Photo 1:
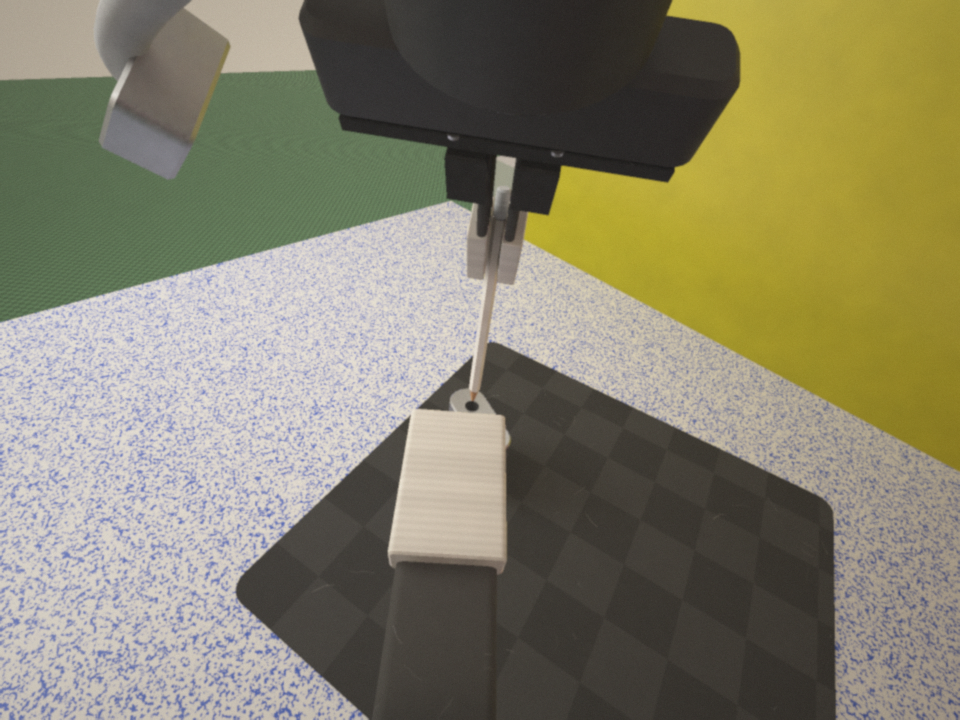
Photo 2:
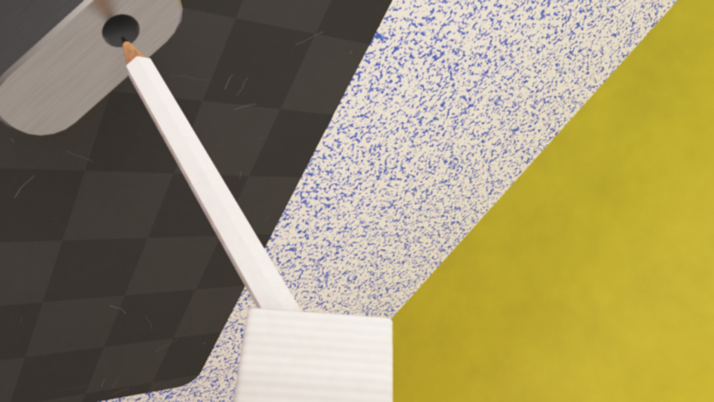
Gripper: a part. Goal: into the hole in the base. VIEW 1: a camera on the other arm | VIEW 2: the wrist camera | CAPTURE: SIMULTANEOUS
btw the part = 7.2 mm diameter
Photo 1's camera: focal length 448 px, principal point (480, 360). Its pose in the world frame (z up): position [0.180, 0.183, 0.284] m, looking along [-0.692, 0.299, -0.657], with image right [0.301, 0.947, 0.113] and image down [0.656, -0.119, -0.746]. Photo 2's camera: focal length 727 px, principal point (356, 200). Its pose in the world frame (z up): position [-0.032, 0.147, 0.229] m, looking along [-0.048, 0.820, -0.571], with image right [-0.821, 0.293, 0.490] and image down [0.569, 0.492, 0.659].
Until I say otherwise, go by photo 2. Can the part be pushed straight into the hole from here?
Yes. It's lined up and straight, so push it straight in.
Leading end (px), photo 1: (472, 403)
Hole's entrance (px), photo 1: (472, 406)
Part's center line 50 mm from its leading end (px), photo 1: (480, 347)
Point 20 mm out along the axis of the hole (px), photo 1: (475, 385)
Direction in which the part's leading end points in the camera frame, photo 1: [-0.11, 0.75, 0.66]
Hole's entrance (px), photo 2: (121, 31)
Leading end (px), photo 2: (122, 37)
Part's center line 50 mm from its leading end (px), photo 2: (190, 155)
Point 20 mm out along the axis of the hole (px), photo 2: (145, 72)
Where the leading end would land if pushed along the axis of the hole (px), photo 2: (118, 31)
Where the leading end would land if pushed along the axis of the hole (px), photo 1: (471, 406)
